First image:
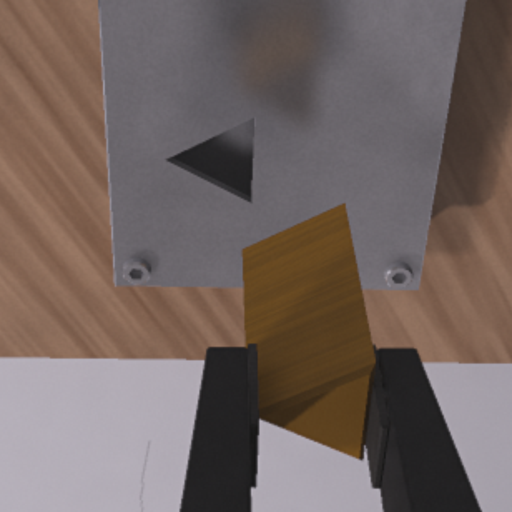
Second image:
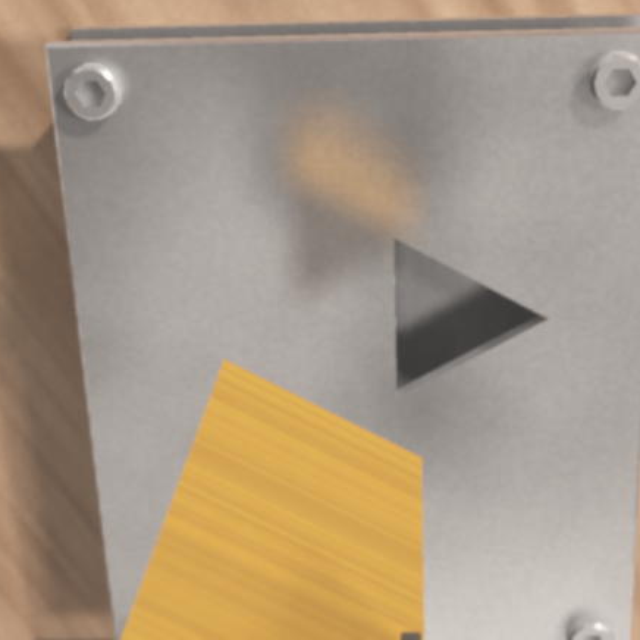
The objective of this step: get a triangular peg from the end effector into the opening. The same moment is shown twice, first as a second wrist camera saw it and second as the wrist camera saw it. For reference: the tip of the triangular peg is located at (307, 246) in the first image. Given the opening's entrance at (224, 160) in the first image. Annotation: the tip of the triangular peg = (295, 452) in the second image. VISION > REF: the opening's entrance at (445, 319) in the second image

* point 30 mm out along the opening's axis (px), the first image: (222, 247)
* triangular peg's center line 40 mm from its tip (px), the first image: (328, 408)
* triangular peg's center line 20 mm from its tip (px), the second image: (269, 587)
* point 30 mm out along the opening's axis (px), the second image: (459, 450)
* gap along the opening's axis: 30 mm
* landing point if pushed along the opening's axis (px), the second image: (317, 323)
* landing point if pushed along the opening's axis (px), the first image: (298, 160)
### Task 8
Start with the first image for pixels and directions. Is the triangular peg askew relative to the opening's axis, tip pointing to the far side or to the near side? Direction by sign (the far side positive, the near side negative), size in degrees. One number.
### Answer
0
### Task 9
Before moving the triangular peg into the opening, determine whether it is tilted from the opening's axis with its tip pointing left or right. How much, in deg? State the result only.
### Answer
left, 1°
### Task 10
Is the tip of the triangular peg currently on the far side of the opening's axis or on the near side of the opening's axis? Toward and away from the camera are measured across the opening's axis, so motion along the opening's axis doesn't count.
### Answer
far side
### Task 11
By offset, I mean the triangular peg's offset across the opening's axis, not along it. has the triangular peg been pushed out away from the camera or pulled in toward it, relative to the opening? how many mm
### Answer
pushed out away from the camera, 1 mm
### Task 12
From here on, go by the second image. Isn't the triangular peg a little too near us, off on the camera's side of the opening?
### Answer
No
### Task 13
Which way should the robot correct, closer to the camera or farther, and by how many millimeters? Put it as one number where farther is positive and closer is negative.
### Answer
-1 mm
